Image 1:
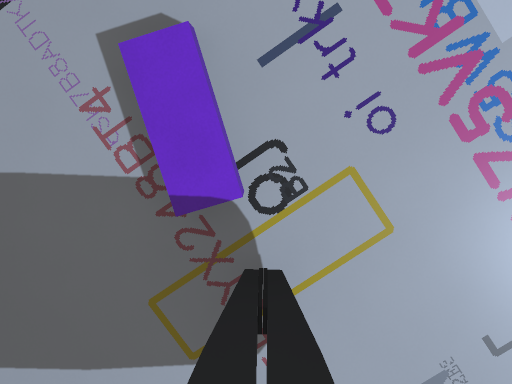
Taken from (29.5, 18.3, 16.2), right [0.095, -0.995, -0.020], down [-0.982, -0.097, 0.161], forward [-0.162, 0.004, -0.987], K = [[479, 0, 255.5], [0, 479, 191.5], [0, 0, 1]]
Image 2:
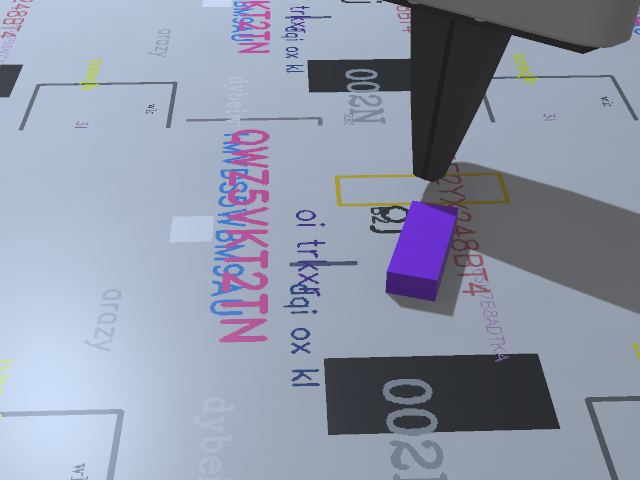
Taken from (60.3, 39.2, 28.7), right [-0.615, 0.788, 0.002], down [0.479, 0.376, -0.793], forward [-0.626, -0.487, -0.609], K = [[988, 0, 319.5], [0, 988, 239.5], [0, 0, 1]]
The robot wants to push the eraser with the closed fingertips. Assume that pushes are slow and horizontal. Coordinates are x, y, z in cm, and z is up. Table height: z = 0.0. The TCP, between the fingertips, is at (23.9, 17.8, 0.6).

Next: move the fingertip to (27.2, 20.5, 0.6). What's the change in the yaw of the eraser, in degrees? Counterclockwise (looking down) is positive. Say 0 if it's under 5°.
-13

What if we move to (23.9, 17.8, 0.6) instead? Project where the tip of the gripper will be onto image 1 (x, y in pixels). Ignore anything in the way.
(262, 281)

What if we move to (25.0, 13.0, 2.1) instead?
(423, 278)

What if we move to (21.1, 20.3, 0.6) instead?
(184, 349)

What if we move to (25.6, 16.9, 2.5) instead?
(300, 251)
